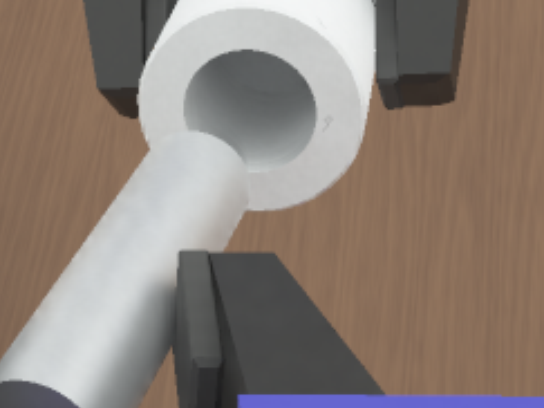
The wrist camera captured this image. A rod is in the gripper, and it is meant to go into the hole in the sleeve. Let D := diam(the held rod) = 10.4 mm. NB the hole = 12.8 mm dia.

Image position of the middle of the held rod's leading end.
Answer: [196, 182]
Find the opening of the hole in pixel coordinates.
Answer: [249, 112]
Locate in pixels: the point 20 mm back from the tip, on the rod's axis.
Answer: [130, 287]
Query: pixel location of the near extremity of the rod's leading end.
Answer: [212, 135]
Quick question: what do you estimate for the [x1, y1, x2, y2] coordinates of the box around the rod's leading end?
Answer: [142, 131, 250, 232]
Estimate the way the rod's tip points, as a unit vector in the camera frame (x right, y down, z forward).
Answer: [0.34, -0.41, 0.85]
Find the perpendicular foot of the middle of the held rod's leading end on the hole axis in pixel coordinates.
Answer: [237, 146]
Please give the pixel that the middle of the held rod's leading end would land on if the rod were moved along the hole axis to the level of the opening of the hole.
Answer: [209, 147]
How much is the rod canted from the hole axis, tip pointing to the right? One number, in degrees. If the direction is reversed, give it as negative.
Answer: 5.7
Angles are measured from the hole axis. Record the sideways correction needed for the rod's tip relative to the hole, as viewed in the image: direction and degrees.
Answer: Left, 5.7°
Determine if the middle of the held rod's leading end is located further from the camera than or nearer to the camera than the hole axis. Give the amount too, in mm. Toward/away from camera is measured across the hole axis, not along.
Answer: Further, 5.0 mm
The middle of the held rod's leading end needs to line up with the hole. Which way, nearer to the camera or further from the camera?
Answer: Nearer
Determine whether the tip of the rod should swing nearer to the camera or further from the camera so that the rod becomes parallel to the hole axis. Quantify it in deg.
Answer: Further, 1.9°
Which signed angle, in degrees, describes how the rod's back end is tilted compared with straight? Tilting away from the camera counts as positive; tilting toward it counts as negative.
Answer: +1.9°
